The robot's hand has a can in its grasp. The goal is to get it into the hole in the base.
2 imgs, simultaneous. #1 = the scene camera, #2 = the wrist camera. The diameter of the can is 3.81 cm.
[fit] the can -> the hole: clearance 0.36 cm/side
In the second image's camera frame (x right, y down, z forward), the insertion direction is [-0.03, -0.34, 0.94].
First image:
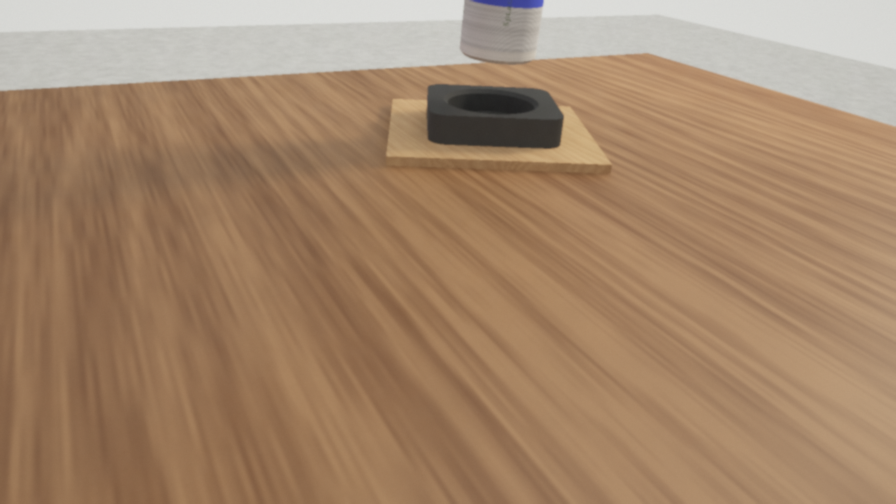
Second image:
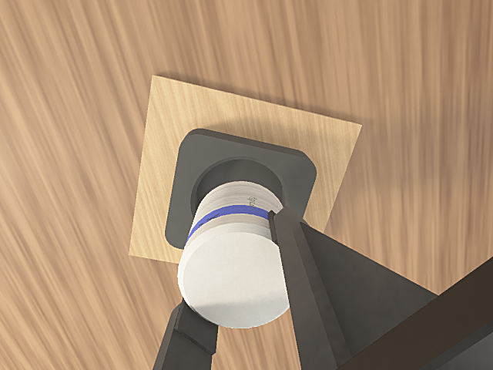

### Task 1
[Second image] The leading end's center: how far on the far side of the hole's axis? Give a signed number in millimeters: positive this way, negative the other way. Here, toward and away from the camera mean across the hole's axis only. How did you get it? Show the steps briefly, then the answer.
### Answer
The second image: leading end at [240, 222], hole at [240, 204]
The first image: leading end at [497, 56], hole at [491, 100]
Let g be the gap along the axis, d the offset away from the second image's camera, and s the offset to the right in the second image
s ≈ -0.3 mm
In the second image it looks 7.5 mm out along the axis: 0.41 g + 0.91 d = 7.5
In the first image it looks 21.8 mm out along the axis: 0.97 g + 0.23 d - 0.1 s = 21.8
Solving: g = 22.9 mm, d = -2.1 mm
Final answer: -2.1
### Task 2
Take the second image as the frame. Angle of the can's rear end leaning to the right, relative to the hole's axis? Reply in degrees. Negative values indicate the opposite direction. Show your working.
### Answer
Leading end at [240, 222]
30 mm back along its center line: [240, 261]
If it were straight, that would be at [243, 263]
The difference has a component of 2.8 px to the left
At about 2.99 px/mm, that's 2.8 / 2.99 = 0.9 mm
Its rear end leans asin(0.9 / 30) = 2° that way, so its leading end points to the right
Final answer: -2
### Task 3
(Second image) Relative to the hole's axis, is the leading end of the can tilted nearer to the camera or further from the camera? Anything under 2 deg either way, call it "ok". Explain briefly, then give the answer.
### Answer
If it were straight, the can would be seen about 27° from end-on
It's seen about 26° from end-on
Its rear end leans 27 - 26 = 1° nearer to the camera, so its leading end points further from the camera
Final answer: ok
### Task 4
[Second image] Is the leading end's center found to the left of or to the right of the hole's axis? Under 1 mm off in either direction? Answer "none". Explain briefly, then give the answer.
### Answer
Leading end at [240, 222], hole at [240, 204]
Gap along the axis ≈ 23.0 mm
Pushed straight in, it lands at [239, 200]
Its miss has a component of 0.6 px to the left
Scale that way ≈ 2.03 px/mm
Offset = 0.6 / 2.03 = 0.3 mm
Final answer: none
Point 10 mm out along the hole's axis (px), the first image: [492, 81]
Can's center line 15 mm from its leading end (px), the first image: [500, 25]
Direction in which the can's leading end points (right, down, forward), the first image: [-0.09, 0.88, 0.47]
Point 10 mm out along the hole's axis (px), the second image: [241, 213]
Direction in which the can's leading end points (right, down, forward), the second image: [0.00, -0.32, 0.95]
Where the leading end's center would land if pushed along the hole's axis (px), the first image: [493, 101]
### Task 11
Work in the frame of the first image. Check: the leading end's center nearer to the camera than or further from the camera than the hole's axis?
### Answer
Nearer
